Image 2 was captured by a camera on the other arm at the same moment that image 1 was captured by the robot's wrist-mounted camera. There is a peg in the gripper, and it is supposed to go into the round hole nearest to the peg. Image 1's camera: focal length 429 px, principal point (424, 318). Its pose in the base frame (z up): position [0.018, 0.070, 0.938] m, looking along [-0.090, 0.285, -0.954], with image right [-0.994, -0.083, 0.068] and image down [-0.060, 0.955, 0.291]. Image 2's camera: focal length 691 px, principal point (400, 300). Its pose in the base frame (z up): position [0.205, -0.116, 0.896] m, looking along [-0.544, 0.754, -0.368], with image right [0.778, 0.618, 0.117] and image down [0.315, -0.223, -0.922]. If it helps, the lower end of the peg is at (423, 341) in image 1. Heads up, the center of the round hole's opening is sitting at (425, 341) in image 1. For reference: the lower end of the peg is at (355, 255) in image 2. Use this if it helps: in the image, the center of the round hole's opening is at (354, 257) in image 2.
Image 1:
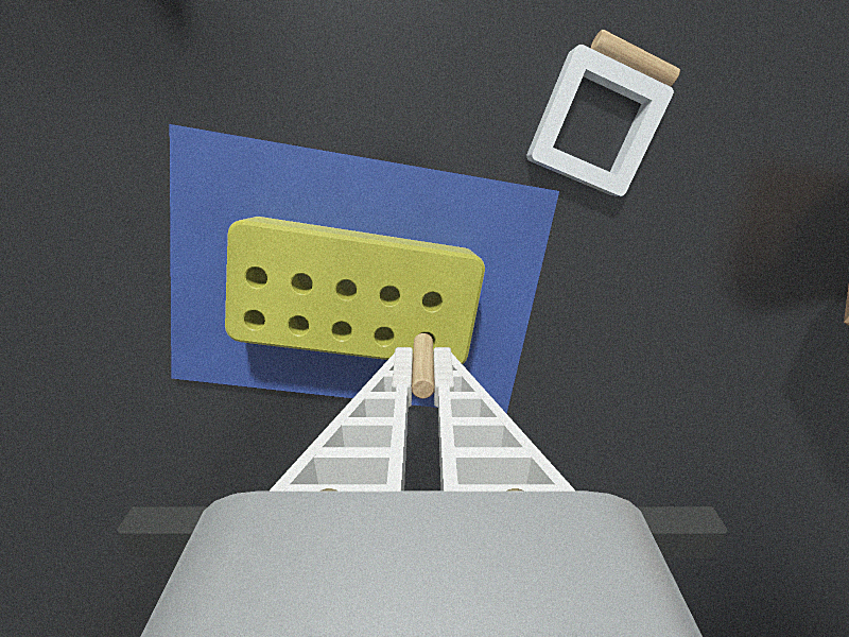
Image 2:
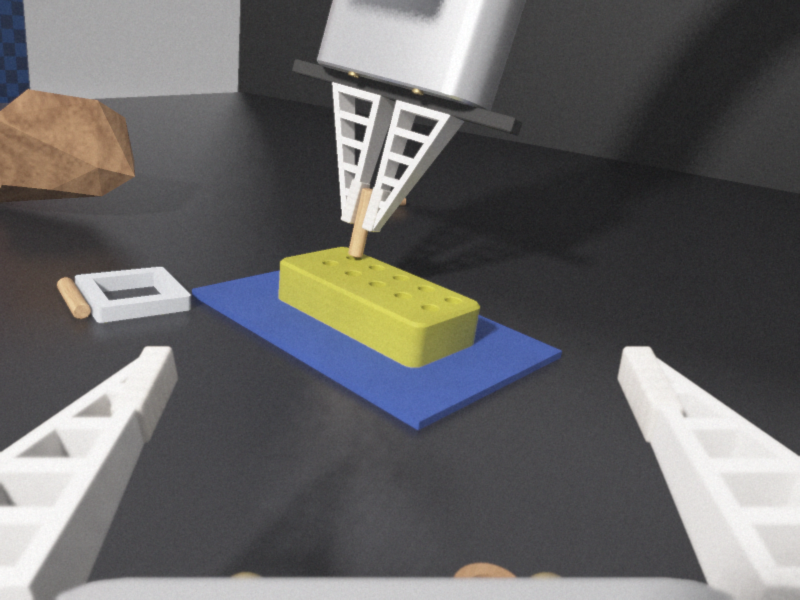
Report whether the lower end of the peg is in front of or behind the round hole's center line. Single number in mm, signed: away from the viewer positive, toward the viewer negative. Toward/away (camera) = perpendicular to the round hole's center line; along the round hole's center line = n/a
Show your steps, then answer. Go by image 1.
Image 1: leading end at (423, 341), round hole at (425, 341)
Image 2: leading end at (355, 255), round hole at (354, 257)
Let g be the gap along the axis, d the offset away from image 1's camera, and s the offset to the right in image 1
s ≈ -0.8 mm
In image 1 it looks -0.3 mm out along the axis: 0.35 g + 0.94 d + 0.01 s = -0.3
In image 2 it looks 1.3 mm out along the axis: 0.95 g + 0.29 d + 0.13 s = 1.3
Solving: g = 1.8 mm, d = -1.0 mm
Answer: -1.0
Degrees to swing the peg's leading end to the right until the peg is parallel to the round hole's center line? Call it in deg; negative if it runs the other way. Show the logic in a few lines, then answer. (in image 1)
Leading end at (423, 341)
30 mm back along its center line: (423, 386)
If it were straight, that would be at (430, 376)
The difference has a component of 8.8 px to the left
At about 3.41 px/mm, that's 8.8 / 3.41 = 2.6 mm
Its back end leans asin(2.6 / 30) = 5° that way, so its leading end points to the right
Answer: -5
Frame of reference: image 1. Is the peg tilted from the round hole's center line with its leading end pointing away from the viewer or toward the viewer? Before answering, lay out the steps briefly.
If it were straight, the peg would be seen about 20° from end-on
It's seen about 26° from end-on
Its back end leans 26 - 20 = 6° away from the viewer, so its leading end points toward the viewer
Answer: Toward
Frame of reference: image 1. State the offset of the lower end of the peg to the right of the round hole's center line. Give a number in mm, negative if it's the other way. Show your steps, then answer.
Leading end at (423, 341), round hole at (425, 341)
Gap along the axis ≈ 1.8 mm
Pushed straight in, it lands at (422, 339)
Its miss has a component of 2.2 px to the left
Scale that way ≈ 2.75 px/mm
Offset = 2.2 / 2.75 = 0.8 mm
Answer: -0.8
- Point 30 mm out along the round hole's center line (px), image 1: (432, 376)
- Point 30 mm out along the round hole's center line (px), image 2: (360, 196)
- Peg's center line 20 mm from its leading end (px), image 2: (364, 214)
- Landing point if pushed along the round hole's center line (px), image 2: (354, 258)
